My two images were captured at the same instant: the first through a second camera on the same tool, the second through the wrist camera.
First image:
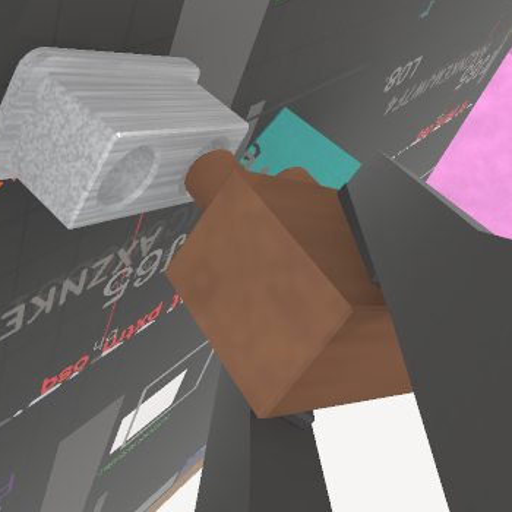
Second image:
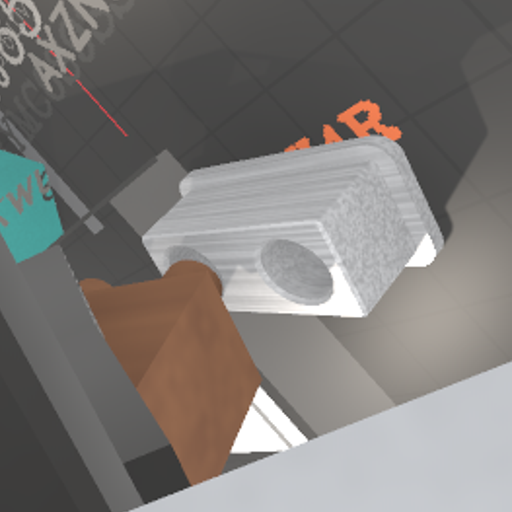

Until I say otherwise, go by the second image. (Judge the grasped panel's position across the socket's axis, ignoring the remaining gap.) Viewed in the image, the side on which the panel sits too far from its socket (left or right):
Left
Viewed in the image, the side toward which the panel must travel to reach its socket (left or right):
Right
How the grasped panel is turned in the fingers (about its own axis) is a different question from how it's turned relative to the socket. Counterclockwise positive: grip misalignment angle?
+4°
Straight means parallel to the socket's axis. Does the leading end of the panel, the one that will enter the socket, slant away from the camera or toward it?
away
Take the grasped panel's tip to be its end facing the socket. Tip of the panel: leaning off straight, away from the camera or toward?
Away
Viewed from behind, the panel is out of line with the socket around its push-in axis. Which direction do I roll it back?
Counterclockwise
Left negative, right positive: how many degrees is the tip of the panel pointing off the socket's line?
-8°
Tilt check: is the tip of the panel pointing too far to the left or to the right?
left
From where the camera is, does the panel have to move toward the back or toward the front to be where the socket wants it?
front
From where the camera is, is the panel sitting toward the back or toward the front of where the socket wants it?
back
